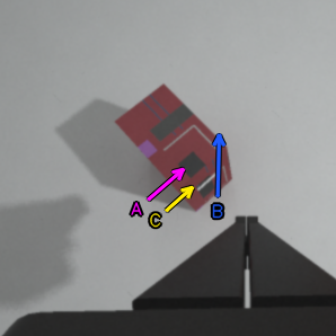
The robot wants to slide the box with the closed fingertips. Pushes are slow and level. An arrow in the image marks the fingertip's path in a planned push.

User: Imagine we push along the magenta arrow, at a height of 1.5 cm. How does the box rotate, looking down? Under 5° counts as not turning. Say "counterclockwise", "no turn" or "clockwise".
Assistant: no turn
